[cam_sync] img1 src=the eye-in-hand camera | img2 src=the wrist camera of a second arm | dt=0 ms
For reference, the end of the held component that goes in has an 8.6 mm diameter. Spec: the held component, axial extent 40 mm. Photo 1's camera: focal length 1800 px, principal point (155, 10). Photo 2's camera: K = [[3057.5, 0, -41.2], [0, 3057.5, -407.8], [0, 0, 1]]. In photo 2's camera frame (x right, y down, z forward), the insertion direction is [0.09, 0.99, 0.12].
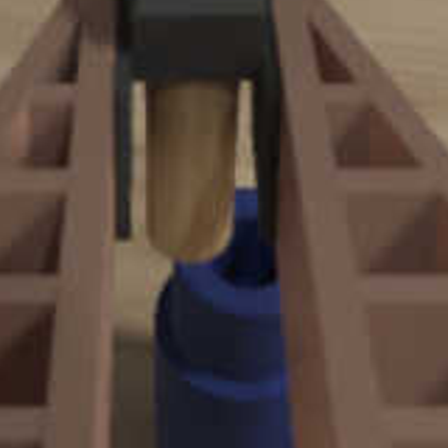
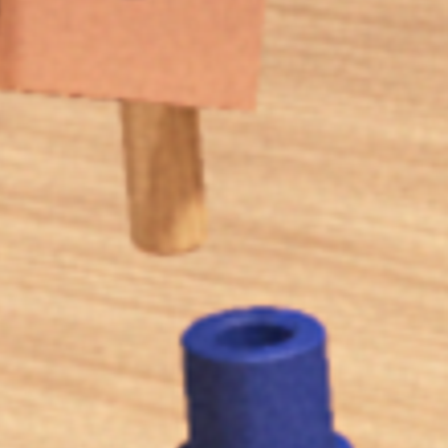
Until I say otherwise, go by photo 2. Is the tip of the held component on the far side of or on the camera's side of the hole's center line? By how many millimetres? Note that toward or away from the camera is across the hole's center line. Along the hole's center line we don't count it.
Camera's side, 1 mm
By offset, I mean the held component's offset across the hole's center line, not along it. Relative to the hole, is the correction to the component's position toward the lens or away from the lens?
Away from the lens
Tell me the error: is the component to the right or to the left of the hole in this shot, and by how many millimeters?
To the left, 8 millimeters
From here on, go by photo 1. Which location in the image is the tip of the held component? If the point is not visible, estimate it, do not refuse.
(188, 230)
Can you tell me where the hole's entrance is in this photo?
(249, 248)
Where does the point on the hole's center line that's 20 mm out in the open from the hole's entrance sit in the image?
(257, 135)
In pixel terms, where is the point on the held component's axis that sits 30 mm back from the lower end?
(193, 37)
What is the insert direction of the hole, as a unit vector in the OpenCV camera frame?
[0.00, 0.65, 0.76]
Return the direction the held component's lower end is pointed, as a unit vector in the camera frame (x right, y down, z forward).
[0.00, 0.65, 0.76]
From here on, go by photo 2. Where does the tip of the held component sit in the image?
(170, 244)
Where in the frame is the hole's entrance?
(252, 330)
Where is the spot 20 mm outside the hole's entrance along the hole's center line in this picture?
(238, 156)
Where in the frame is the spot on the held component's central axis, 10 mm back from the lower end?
(163, 156)
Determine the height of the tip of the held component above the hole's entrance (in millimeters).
11 mm
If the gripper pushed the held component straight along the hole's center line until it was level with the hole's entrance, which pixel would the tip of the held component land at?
(178, 340)
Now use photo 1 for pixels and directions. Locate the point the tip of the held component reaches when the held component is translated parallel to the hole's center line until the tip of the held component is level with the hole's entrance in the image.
(187, 289)
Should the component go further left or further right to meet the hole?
right
